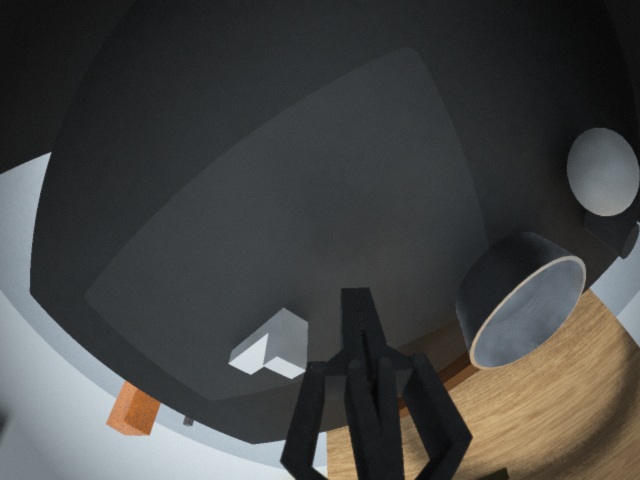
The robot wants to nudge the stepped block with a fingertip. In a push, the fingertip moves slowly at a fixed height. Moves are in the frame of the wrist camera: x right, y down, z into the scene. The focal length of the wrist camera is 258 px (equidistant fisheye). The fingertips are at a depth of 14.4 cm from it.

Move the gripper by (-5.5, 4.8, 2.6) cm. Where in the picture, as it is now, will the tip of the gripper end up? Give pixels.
(270, 356)

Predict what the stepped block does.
It slides, and turns counterclockwise by about 10° (seen from above).

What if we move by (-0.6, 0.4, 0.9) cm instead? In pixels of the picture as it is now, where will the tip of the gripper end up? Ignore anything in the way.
(342, 305)

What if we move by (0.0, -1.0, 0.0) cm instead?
(354, 285)

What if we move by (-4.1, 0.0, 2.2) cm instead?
(287, 294)

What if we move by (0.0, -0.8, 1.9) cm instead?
(350, 283)

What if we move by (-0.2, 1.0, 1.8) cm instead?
(347, 310)

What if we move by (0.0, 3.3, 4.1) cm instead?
(346, 331)
